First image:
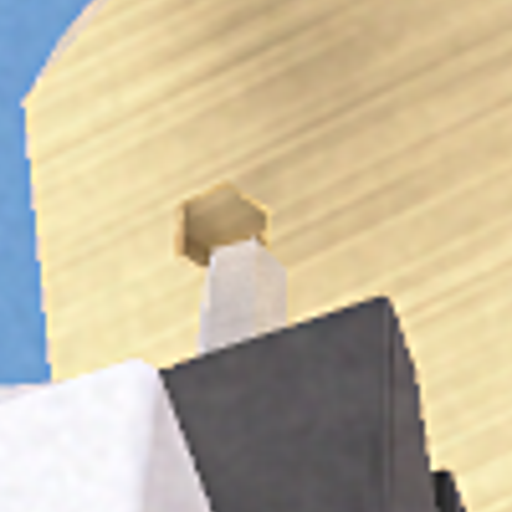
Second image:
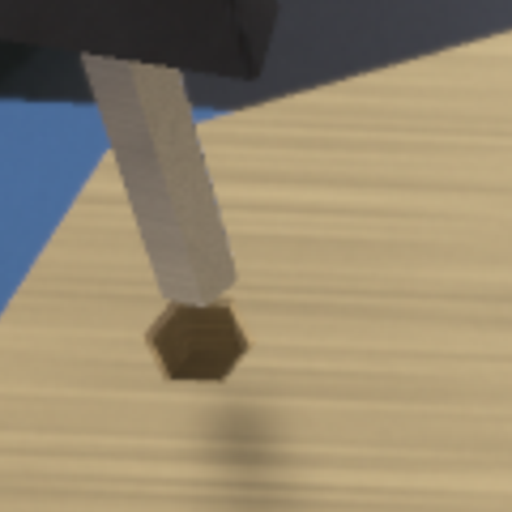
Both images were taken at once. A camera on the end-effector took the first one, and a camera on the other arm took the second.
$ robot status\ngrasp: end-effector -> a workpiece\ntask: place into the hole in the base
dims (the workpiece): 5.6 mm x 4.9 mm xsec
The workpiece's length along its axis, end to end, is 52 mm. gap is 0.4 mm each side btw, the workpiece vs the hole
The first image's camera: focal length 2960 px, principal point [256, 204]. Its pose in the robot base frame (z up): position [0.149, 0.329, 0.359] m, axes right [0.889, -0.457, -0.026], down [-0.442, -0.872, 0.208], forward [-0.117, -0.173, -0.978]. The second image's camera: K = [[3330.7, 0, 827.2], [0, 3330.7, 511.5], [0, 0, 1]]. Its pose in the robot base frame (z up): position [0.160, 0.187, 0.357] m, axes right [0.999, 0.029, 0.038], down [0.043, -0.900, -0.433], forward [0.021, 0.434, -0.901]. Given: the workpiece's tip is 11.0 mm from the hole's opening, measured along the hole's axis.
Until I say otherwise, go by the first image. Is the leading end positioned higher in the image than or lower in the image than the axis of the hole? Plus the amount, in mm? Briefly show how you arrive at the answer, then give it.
Leading end at [243, 277], hole at [223, 234]
Gap along the axis ≈ 11.0 mm
Pushed straight in, it lands at [248, 240]
Its miss has a component of 5.3 px toward the bottom of the picture
Scale that way ≈ 14.2 px/mm
Offset = 5.3 / 14.2 = 0.4 mm
Answer: lower, 0.4 mm
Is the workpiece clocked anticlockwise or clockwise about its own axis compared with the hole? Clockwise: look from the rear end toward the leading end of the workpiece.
clockwise
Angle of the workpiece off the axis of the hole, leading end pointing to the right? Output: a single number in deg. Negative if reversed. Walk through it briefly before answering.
Leading end at [243, 277]
10 mm back along its center line: [242, 322]
If it were straight, that would be at [239, 315]
The difference has a component of 3.2 px to the right
At about 16.17 px/mm, that's 3.2 / 16.17 = 0.2 mm
Its rear end leans asin(0.2 / 10) = 1° that way, so its leading end points to the left
Answer: -1
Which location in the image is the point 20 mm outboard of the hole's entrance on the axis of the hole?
[211, 305]
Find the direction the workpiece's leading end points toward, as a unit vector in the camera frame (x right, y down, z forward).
[0.01, -0.25, 0.97]
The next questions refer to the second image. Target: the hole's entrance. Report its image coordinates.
[199, 339]
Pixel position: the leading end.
[196, 272]
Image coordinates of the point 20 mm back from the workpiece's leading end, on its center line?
[147, 115]
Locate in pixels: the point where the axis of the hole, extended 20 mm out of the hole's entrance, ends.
[156, 182]
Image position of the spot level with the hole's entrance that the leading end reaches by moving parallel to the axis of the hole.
[218, 354]
